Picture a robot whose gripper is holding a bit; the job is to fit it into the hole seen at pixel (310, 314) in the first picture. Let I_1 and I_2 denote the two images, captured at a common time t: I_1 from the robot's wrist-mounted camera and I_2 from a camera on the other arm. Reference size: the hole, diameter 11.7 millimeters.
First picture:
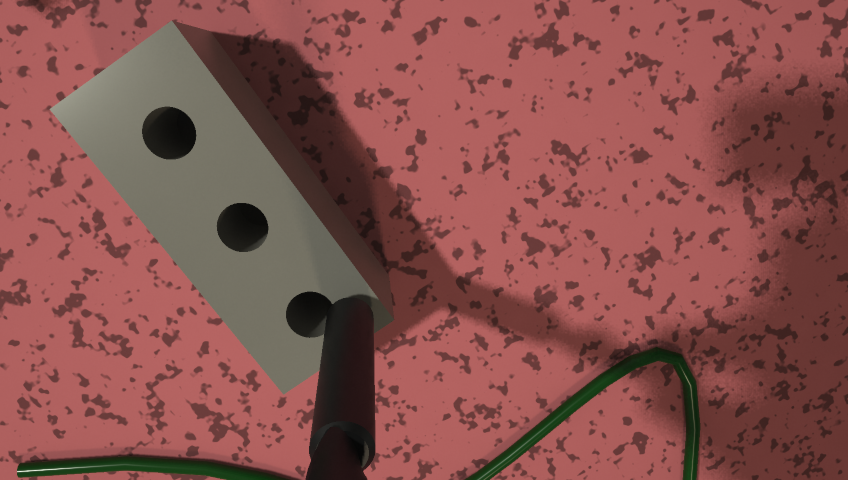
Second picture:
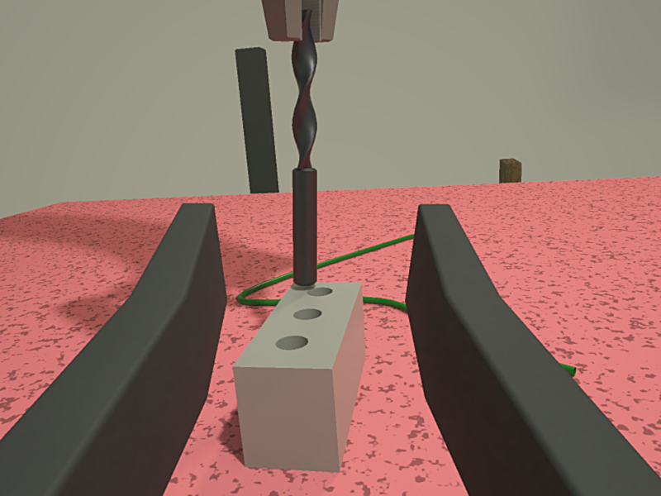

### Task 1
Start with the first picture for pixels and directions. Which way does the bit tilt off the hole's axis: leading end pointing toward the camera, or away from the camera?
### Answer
toward
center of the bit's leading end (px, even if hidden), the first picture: (350, 316)
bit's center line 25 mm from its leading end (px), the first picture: (347, 369)
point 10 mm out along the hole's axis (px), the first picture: (307, 329)
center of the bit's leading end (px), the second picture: (305, 283)
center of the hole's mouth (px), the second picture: (319, 291)
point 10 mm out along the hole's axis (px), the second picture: (318, 270)
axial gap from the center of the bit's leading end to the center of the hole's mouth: 2.1 mm
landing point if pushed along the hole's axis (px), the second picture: (305, 287)
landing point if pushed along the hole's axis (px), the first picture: (350, 313)
